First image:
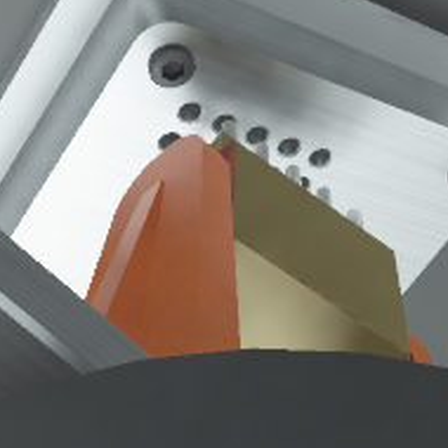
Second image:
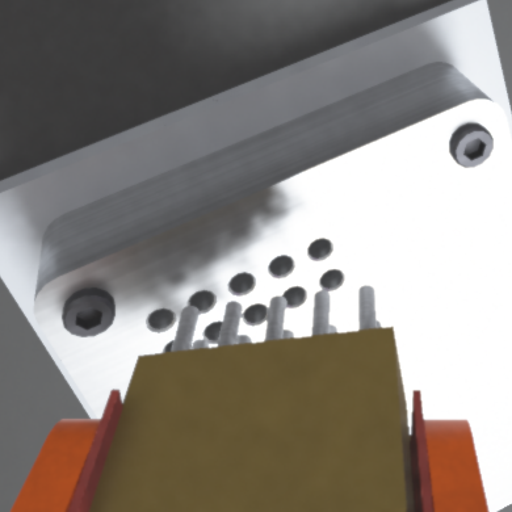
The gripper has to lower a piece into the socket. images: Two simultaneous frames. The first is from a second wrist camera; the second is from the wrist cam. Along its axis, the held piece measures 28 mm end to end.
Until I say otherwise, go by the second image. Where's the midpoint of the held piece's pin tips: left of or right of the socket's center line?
right
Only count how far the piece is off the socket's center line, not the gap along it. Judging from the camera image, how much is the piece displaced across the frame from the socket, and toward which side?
3.1 mm toward the right
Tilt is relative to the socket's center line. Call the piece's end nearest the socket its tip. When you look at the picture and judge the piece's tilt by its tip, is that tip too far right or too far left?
The tip is too far right.
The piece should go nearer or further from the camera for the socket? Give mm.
Further, 0.8 mm.
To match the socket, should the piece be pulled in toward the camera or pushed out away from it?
Pushed out
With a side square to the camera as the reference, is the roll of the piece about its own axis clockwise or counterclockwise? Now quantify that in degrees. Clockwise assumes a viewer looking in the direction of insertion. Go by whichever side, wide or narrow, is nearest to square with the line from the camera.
counterclockwise, 16°
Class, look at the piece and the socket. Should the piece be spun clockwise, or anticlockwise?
anticlockwise
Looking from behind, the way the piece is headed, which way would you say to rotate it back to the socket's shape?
Counterclockwise.
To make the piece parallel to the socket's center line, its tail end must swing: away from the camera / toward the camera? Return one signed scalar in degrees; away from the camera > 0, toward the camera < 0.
0
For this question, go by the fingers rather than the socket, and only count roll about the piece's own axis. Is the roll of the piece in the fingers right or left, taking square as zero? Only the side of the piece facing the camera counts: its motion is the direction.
left
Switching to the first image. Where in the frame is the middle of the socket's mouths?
[247, 151]
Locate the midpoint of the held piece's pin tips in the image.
[280, 185]
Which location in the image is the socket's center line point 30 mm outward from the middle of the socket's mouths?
[308, 326]
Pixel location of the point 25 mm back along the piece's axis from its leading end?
[281, 308]
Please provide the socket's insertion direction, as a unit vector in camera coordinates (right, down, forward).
[-0.23, -0.55, 0.81]
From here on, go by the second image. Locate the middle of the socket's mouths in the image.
[249, 299]
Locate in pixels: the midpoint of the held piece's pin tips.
[282, 318]
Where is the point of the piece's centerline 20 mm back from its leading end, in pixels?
[263, 484]
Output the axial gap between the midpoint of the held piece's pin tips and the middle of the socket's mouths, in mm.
5.9 mm
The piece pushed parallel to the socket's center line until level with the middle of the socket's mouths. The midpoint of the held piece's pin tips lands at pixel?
[272, 286]
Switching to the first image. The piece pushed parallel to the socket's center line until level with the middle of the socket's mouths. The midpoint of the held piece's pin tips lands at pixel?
[269, 155]
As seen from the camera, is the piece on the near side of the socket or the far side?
far
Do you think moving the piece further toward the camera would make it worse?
No
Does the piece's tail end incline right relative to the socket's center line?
no
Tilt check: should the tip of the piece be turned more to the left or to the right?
left
